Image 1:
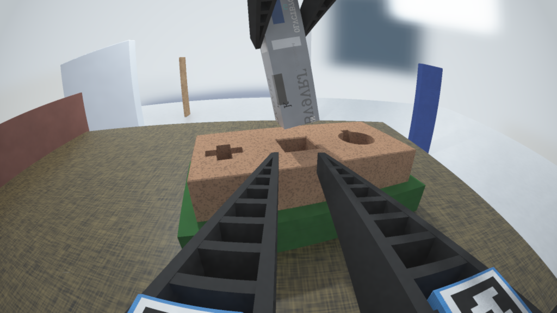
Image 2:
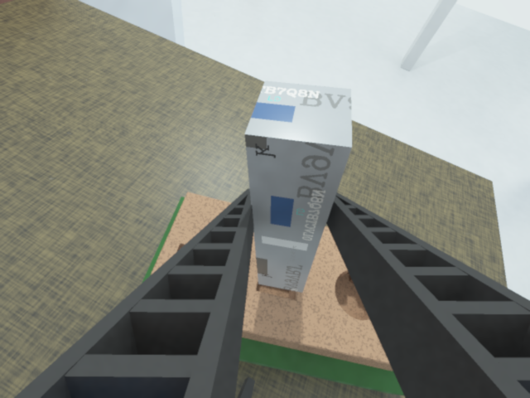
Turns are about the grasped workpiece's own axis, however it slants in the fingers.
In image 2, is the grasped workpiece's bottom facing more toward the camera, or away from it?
Away
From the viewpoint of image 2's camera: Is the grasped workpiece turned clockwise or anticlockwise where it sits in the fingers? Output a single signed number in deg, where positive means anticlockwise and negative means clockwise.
-11
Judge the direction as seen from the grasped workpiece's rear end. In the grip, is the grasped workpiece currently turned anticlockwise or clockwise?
Clockwise
